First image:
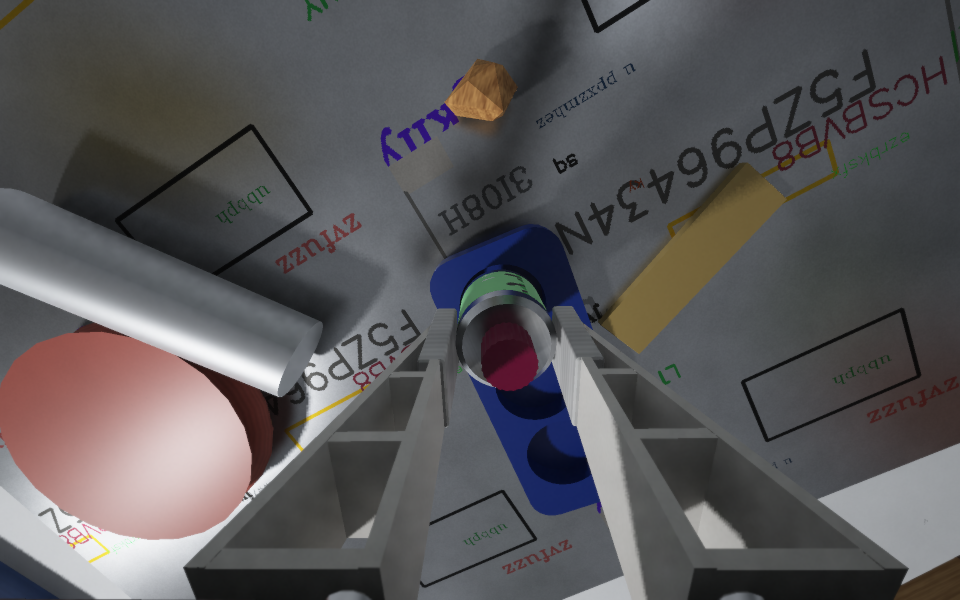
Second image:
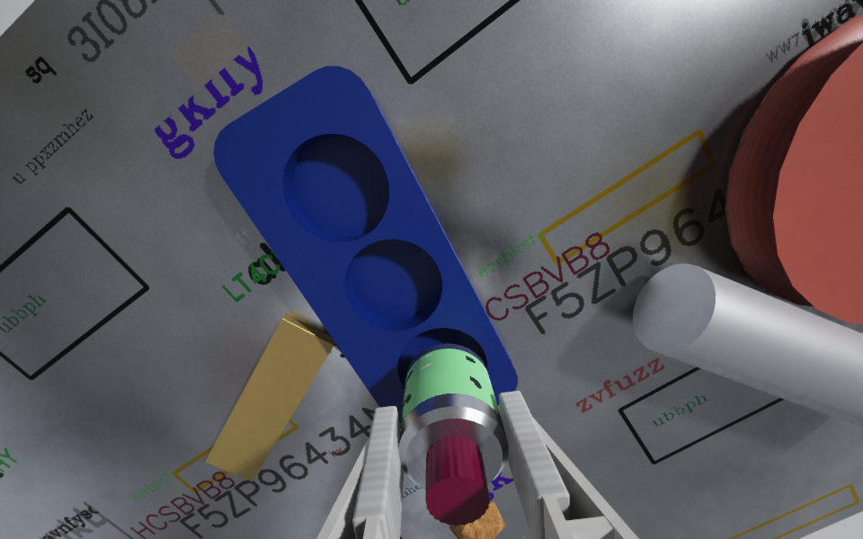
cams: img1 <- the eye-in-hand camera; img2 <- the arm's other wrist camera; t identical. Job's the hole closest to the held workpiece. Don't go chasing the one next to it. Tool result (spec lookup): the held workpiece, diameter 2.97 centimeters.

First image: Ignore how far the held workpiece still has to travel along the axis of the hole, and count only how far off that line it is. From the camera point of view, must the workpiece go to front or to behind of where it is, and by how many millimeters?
To behind, 1.5 mm
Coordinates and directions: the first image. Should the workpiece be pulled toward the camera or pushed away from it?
pushed
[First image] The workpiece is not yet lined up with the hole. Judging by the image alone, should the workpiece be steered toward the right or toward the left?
Toward the right
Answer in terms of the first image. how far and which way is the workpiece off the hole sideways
1.0 mm left
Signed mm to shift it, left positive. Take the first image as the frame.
-1.0 mm
